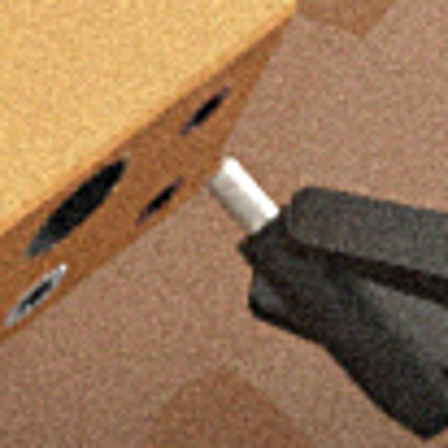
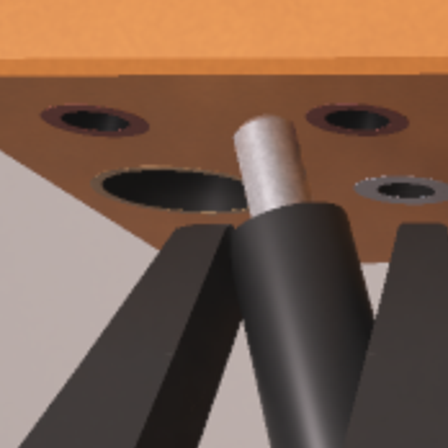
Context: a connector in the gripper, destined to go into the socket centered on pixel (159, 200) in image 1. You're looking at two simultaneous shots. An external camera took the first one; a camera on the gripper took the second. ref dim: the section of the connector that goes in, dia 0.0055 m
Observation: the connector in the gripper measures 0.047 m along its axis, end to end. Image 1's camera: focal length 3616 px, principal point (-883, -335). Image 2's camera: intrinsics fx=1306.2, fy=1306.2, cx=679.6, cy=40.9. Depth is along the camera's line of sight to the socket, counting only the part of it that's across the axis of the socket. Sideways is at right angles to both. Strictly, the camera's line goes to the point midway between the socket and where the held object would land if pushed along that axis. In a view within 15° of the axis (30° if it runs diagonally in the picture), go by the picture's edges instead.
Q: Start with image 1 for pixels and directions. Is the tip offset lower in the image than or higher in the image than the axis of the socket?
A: Higher
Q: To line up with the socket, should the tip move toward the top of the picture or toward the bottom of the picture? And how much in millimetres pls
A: Down, 8.6 mm
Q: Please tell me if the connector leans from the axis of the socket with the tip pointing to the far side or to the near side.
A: Near side
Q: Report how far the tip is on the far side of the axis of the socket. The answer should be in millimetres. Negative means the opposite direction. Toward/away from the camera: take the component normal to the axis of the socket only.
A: -3.3
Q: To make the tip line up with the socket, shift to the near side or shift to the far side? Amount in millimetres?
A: Far side, 3.3 mm
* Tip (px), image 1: (212, 166)
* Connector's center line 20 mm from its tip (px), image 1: (309, 275)
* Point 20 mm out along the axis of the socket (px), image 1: (264, 301)
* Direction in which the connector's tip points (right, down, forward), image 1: [-0.65, -0.75, 0.13]
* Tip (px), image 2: (262, 125)
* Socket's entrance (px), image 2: (357, 120)
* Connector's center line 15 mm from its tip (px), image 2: (297, 271)
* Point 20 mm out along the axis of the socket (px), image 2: (339, 327)
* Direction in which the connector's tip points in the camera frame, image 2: [-0.35, -0.82, 0.45]
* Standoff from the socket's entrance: 2.4 mm
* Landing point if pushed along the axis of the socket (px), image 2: (265, 101)
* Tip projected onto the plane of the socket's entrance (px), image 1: (199, 154)
